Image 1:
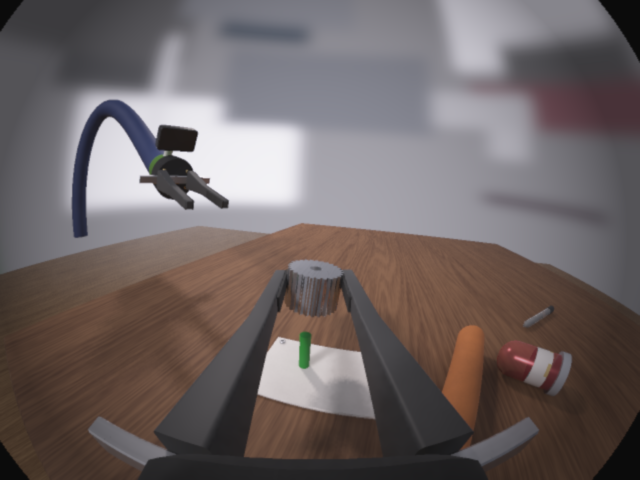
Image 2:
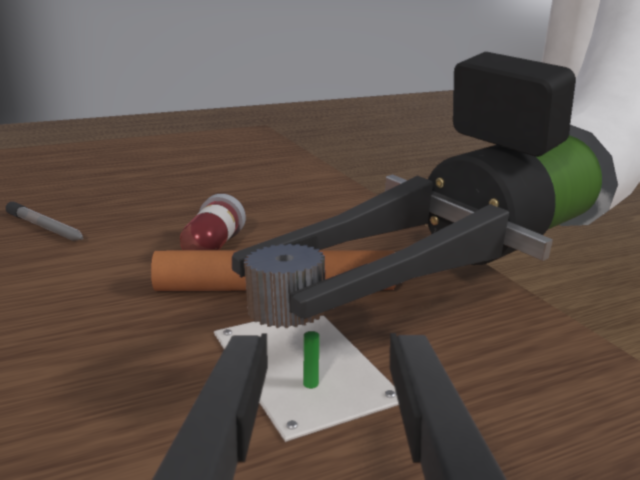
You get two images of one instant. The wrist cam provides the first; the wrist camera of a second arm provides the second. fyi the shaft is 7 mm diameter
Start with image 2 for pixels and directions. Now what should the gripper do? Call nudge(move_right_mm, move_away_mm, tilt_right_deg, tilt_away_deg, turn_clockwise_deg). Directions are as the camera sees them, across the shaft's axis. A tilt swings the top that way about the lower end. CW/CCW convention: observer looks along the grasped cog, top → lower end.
nudge(10.2, 5.6, 3, -4, 0)
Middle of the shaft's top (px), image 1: [305, 334]
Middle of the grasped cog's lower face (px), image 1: [310, 303]
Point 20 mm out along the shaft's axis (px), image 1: [307, 305]
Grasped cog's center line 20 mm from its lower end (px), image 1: [315, 273]
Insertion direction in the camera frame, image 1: [-0.05, 0.98, 0.19]
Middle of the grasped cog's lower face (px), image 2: [287, 310]
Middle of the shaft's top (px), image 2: [311, 335]
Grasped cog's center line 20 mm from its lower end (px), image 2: [284, 265]
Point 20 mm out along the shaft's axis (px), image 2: [312, 294]
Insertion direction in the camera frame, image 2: [-0.02, 0.92, 0.40]
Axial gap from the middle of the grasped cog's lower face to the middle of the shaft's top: 15.6 mm
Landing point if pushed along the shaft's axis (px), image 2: [287, 342]
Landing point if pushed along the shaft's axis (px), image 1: [309, 324]
